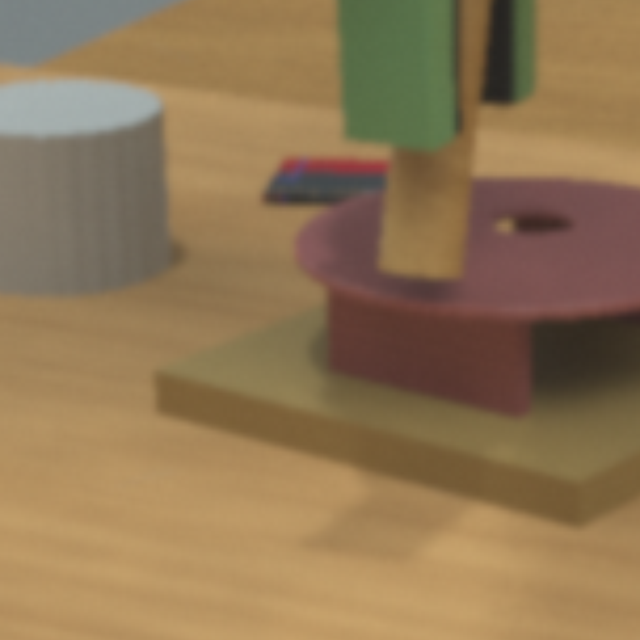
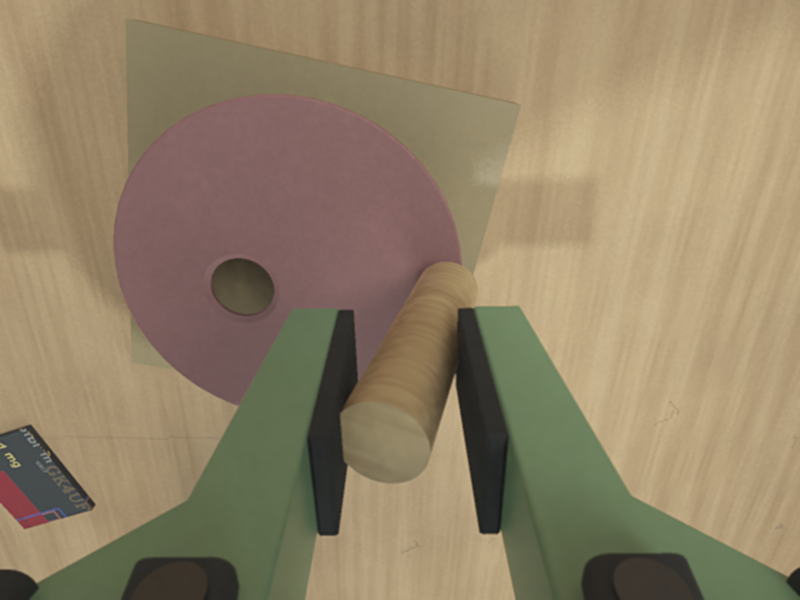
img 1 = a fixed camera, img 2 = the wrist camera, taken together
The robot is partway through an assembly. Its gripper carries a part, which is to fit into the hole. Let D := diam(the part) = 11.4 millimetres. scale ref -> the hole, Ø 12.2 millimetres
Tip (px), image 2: (447, 290)
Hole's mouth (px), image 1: (534, 218)
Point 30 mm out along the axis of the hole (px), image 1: (533, 19)
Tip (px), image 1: (420, 272)
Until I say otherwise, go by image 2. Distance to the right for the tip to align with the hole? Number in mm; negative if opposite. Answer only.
-37.5
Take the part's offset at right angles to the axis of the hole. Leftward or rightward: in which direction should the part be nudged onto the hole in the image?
Leftward
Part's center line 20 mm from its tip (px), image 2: (424, 343)
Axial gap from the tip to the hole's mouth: 3.0 mm
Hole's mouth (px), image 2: (241, 289)
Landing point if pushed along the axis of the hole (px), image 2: (446, 284)
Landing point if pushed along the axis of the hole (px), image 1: (421, 294)
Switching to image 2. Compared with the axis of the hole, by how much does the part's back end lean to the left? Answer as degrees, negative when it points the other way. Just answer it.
+14
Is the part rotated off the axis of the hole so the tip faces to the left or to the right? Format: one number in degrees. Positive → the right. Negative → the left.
+14
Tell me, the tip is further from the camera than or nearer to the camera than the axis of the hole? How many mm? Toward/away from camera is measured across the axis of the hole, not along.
11.5 mm nearer
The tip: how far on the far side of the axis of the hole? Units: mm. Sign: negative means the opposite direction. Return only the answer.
-11.5
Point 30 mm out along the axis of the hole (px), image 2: (181, 377)
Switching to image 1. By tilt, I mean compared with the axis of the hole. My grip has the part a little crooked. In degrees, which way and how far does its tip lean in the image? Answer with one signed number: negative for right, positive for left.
6°
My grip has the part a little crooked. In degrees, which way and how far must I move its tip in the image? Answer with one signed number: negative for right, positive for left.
-6°
